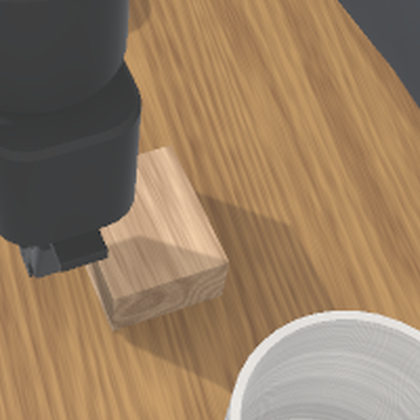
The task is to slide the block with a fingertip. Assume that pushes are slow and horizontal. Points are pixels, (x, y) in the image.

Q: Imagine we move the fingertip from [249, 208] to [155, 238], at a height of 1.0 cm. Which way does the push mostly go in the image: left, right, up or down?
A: left

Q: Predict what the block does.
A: It slides along with almost no turn.
